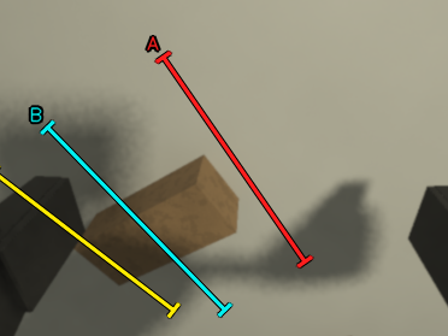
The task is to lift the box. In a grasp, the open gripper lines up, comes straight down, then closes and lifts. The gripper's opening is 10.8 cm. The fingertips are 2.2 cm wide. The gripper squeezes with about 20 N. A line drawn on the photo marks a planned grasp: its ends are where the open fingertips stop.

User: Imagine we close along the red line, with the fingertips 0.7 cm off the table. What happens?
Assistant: It slips out as the fingers close.
